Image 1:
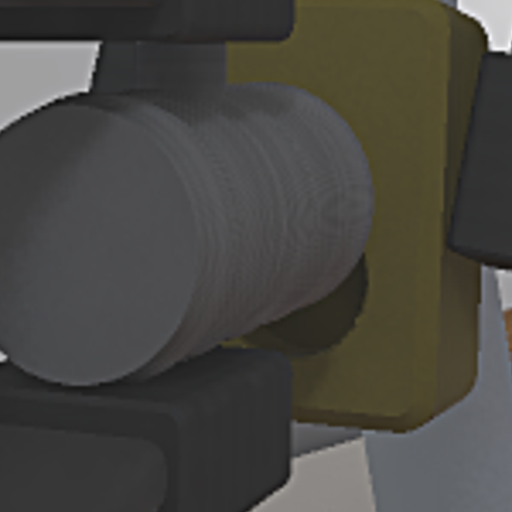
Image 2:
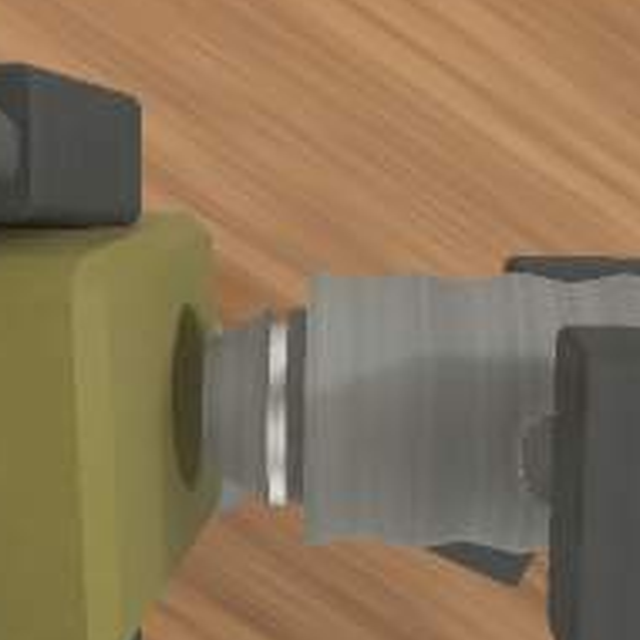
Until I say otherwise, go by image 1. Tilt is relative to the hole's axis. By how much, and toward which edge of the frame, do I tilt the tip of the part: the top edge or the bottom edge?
4° toward the bottom edge

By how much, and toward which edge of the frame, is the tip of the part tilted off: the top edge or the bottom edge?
4° toward the top edge

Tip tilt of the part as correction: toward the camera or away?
As correction, the tip should be tilted 3° away from the camera.

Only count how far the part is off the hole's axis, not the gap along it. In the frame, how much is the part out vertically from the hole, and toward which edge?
8.3 mm, toward the top edge

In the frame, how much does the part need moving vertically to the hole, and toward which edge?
8.3 mm, toward the bottom edge

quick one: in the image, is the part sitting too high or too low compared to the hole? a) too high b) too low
a

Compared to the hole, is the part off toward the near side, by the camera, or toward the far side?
Toward the near side, 2.4 mm.

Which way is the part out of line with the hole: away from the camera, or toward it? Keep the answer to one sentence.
It is out of line toward the camera.

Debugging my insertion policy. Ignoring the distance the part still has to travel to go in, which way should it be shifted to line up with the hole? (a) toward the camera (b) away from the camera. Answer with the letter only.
b
